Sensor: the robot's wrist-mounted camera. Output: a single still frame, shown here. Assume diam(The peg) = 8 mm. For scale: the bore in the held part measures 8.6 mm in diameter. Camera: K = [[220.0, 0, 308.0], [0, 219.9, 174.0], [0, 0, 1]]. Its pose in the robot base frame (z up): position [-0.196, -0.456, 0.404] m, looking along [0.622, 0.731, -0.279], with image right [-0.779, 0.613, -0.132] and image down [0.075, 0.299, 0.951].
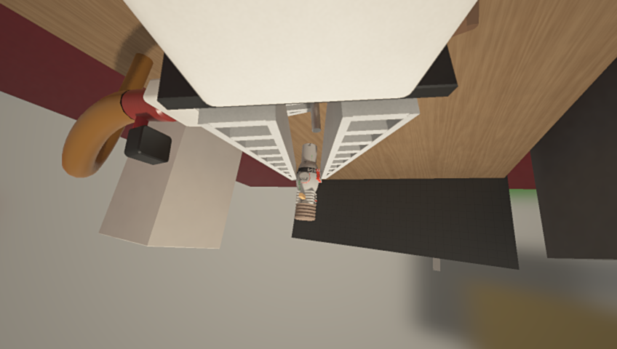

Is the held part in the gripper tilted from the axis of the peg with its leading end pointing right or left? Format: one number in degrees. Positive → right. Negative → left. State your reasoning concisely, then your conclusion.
Leading end at (309, 146)
50 mm back along its center line: (305, 202)
If it were straight, that would be at (313, 202)
The difference has a component of 7.1 px left
At about 1.23 px/mm, that's 7.1 / 1.23 = 5.8 mm
Its rear end leans asin(5.8 / 50) = 7° that way, so its leading end points right
=> 7
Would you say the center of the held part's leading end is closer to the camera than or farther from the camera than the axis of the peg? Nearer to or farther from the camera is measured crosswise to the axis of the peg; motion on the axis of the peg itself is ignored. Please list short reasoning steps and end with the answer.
Leading end at (309, 146), peg at (316, 130)
Gap along the axis ≈ 10.8 mm
Pushed straight on, it lands at (309, 135)
Its miss has a component of 4.2 px farther from the camera
Scale that way ≈ 0.54 px/mm
Offset = 4.2 / 0.54 = 7.8 mm
=> Farther
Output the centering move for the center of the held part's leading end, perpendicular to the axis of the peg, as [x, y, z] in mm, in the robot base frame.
[-9.8, -2.5, -1.3]
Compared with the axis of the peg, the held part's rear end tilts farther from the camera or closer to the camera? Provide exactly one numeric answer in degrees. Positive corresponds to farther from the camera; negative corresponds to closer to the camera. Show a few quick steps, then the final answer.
If it were straight, the held part would be seen about 65° from end-on
It's seen about 65° from end-on
Its rear end leans 65 - 65 = 0°
=> 0
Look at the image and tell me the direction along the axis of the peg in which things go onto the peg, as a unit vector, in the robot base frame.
[0.15, -0.10, -0.98]
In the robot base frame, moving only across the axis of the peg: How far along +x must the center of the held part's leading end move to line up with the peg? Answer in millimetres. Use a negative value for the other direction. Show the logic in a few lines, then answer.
Move right ≈ 6.7 mm, along [-0.80, 0.57, -0.18]
Move farther from the camera ≈ -7.7 mm, along [0.58, 0.82, 0.01]
x: 6.7 × -0.8 + -7.7 × 0.58 = -9.8 mm
=> -9.8
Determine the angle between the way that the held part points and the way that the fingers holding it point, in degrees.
88
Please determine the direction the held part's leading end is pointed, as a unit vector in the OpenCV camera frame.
[0.07, -0.95, 0.30]
